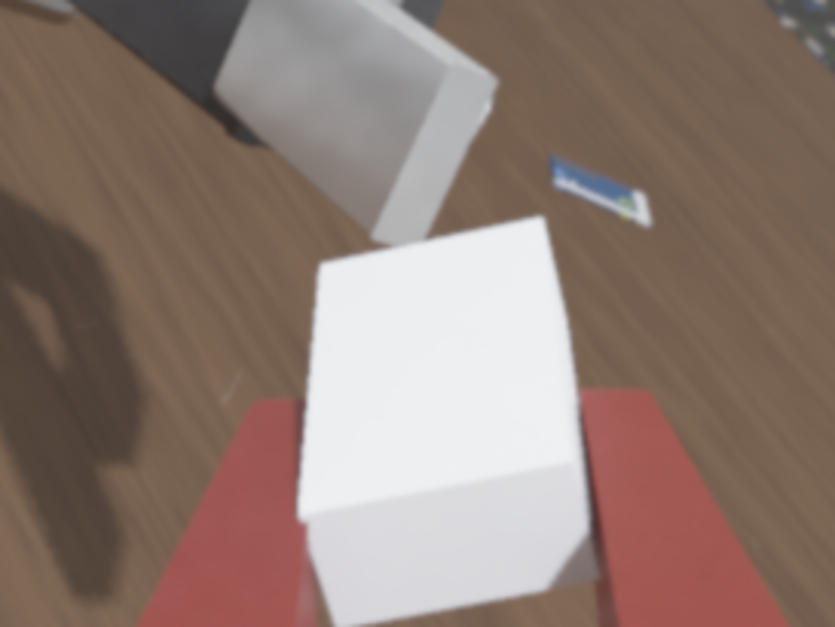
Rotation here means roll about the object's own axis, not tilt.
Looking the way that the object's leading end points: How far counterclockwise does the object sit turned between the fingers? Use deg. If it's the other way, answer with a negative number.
12

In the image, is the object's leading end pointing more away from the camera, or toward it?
away
